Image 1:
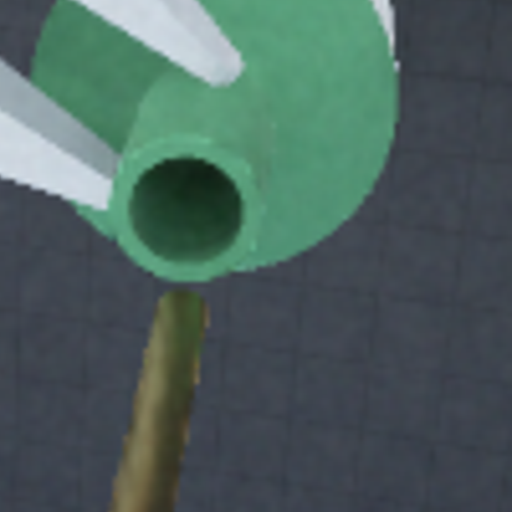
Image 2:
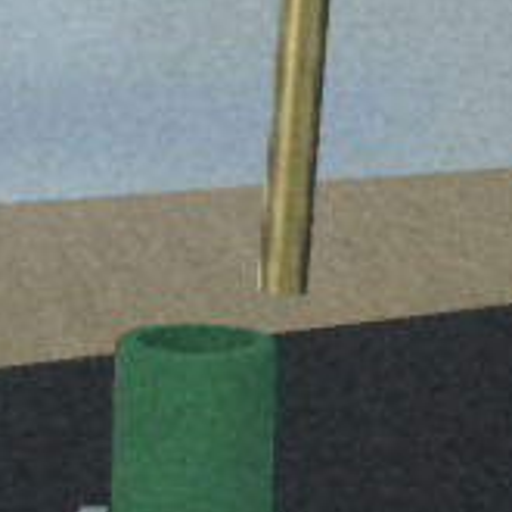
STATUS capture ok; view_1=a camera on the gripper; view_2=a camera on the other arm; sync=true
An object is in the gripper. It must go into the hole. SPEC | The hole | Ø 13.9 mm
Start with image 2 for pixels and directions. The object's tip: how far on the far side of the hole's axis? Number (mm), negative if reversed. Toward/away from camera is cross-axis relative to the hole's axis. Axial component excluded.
4.0
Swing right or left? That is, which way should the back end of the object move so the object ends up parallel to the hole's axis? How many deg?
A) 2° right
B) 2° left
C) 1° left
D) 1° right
B
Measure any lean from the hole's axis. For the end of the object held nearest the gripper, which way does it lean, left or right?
right
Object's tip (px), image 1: (181, 311)
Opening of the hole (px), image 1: (186, 211)
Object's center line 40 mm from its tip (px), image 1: (143, 501)
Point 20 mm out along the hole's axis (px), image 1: (169, 279)
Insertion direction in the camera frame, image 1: [0.11, -0.45, 0.89]
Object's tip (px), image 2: (281, 290)
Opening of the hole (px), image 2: (196, 338)
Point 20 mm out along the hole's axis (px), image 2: (200, 166)
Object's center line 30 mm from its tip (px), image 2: (301, 38)
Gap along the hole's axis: 5.3 mm
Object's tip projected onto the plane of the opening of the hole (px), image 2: (280, 334)
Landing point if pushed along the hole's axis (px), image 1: (185, 293)
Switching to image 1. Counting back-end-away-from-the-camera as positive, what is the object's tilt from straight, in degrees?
2 degrees
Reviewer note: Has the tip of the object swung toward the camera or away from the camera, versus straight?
The tip has swung 2° toward the camera.
